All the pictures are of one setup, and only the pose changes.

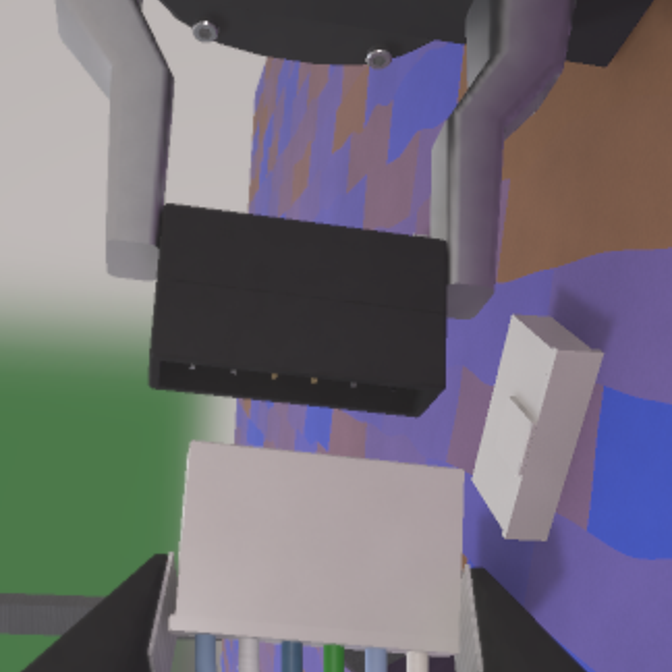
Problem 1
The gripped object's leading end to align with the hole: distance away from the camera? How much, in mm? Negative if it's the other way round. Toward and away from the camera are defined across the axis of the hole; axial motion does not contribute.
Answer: -0.6

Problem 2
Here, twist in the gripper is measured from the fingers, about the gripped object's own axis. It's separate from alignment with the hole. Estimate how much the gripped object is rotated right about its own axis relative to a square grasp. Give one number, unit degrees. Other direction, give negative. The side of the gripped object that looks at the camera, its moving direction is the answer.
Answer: 11

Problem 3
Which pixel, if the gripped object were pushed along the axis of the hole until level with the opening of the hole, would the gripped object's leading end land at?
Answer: [326, 391]

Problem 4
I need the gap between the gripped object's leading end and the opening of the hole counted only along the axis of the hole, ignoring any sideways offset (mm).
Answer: 10.9

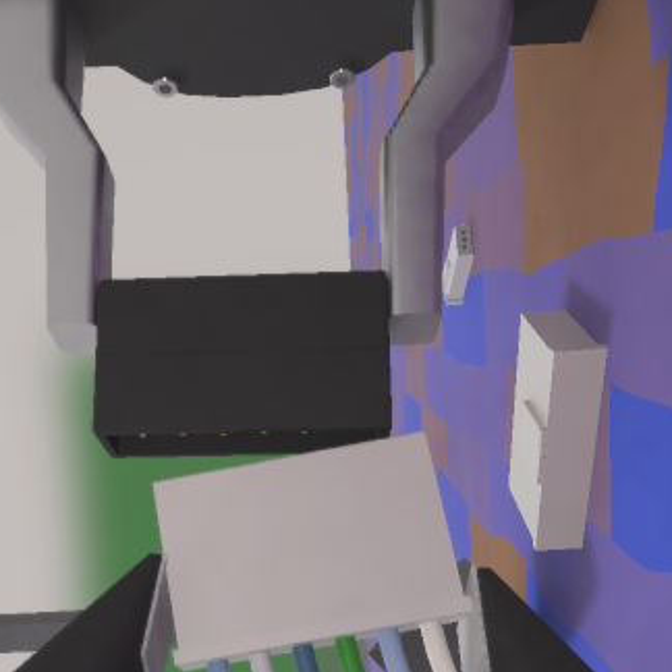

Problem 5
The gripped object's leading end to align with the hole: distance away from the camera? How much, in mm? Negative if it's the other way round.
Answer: 0.4

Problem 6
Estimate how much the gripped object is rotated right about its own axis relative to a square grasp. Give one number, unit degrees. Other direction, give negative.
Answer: 0

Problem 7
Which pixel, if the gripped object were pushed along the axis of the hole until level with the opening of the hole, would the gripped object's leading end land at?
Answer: [288, 442]

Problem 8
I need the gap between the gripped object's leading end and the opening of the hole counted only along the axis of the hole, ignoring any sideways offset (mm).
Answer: 3.6

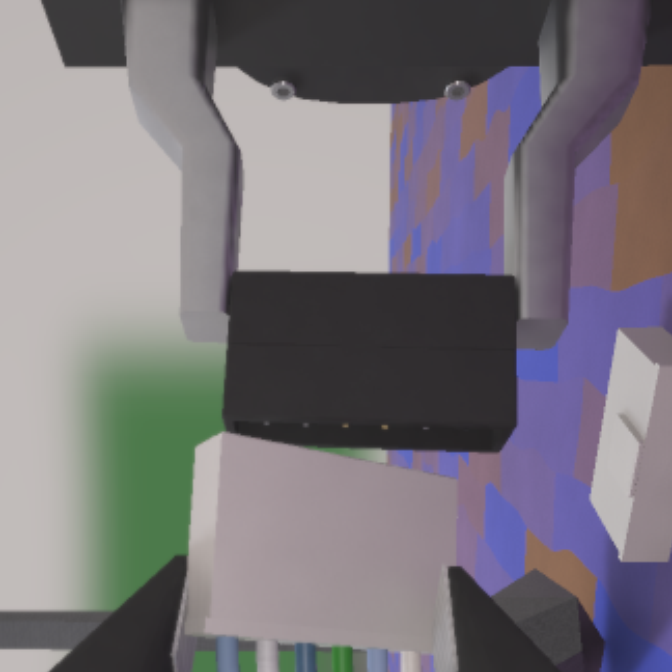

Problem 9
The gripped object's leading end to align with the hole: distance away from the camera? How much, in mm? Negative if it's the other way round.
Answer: 5.4

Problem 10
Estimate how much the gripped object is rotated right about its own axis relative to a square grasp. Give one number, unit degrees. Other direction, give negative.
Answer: 31

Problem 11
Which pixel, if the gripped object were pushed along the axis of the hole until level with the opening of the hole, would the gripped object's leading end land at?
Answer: [333, 422]

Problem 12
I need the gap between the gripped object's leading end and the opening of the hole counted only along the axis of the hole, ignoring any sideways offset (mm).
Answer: 6.1

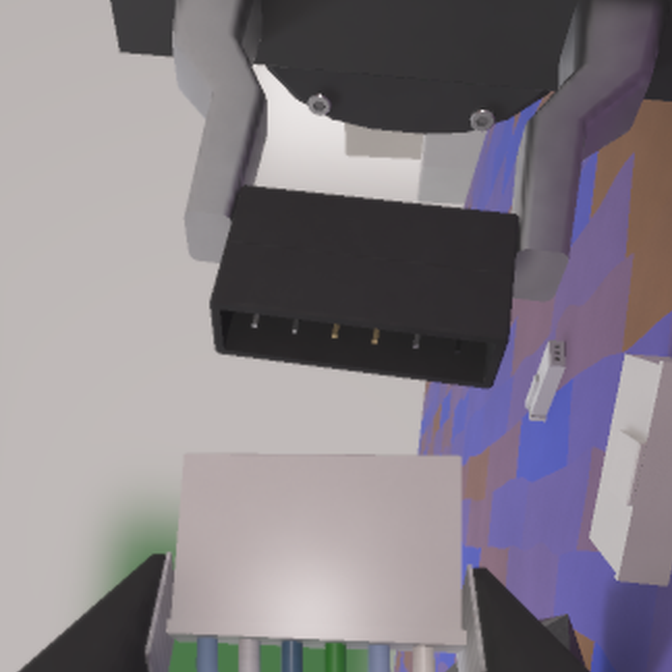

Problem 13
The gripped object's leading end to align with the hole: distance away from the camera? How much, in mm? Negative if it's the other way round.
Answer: -6.6

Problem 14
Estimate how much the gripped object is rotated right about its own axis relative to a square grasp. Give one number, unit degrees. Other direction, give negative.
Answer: -4

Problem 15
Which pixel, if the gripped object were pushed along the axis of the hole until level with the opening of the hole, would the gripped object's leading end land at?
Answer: [338, 372]

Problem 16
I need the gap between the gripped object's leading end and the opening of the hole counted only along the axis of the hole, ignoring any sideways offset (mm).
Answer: 16.5

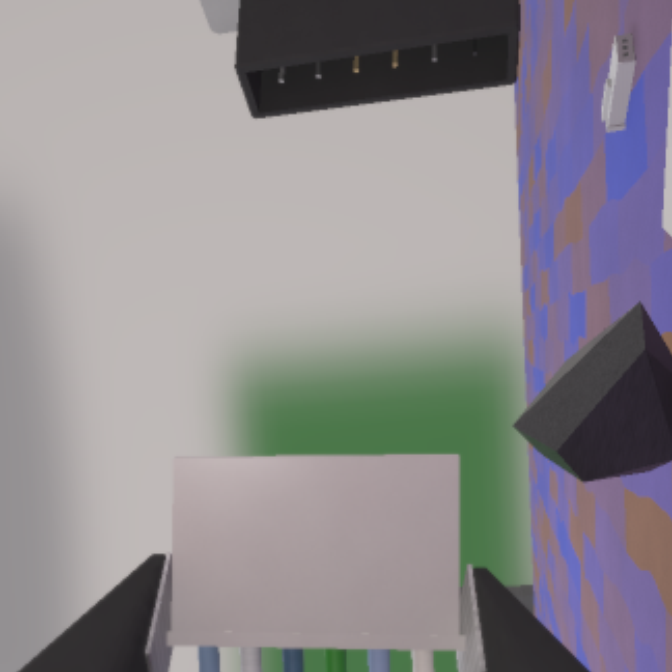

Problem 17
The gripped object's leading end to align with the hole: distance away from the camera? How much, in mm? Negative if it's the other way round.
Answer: -1.3

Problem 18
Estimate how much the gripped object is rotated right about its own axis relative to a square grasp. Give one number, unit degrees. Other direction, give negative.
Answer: -2

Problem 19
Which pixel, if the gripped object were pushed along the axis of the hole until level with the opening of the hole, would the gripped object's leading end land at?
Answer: [331, 83]

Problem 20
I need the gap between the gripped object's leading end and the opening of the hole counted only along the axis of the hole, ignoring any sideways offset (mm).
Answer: 62.5

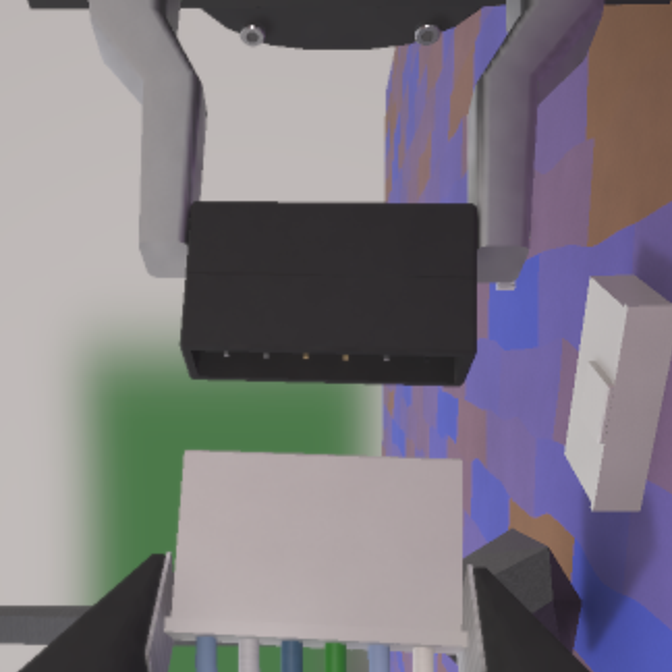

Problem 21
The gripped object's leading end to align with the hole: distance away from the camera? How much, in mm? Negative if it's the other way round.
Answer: 0.0

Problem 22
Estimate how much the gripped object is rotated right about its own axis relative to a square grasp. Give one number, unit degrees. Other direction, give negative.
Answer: 0

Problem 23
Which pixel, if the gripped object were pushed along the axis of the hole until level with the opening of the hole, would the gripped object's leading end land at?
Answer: [325, 367]

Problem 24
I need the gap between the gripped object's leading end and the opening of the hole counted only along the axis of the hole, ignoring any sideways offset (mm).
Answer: 15.1

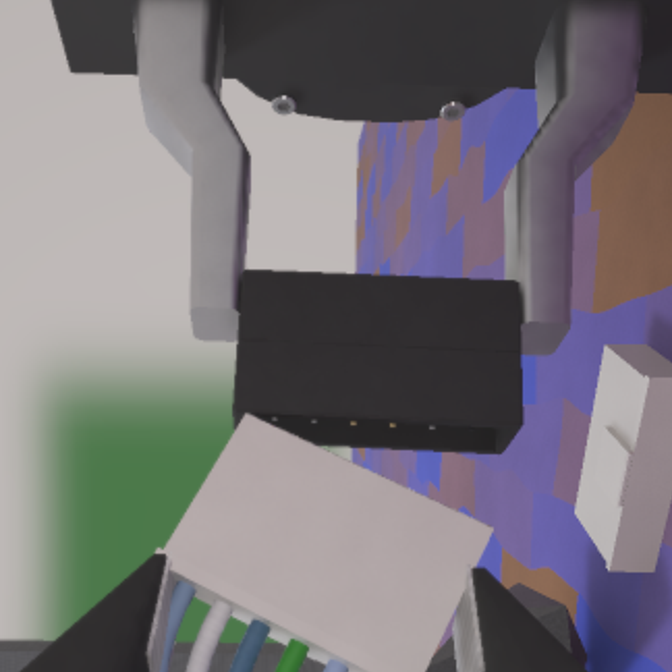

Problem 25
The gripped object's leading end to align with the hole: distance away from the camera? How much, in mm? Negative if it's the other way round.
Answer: 2.9

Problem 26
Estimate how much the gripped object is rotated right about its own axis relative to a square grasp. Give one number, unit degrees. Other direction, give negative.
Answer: 1

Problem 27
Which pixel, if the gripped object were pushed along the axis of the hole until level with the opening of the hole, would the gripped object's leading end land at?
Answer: [365, 426]

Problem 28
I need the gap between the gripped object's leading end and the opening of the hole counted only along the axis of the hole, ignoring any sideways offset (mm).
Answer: 8.5

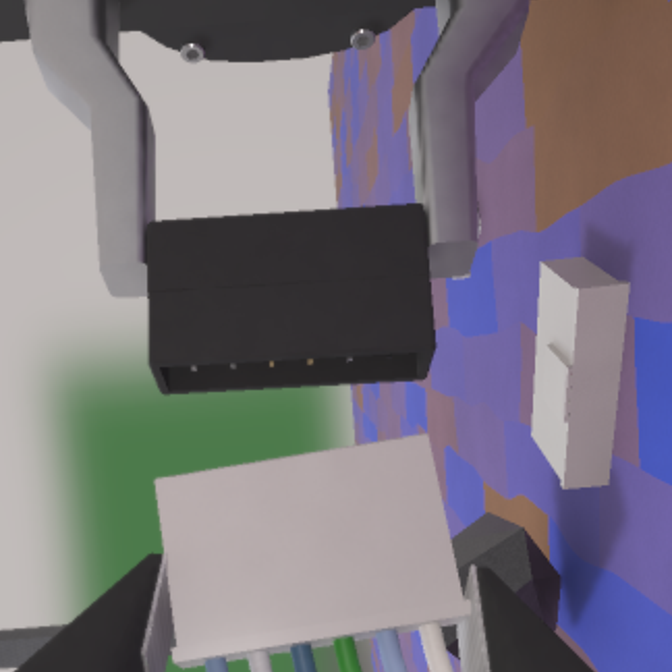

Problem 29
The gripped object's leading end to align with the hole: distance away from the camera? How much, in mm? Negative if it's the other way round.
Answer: 3.1

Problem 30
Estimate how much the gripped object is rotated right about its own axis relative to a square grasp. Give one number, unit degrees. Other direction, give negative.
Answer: 0

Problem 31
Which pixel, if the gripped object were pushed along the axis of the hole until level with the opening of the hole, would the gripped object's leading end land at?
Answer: [286, 364]

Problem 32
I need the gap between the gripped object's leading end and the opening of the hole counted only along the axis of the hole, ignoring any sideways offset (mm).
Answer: 15.9
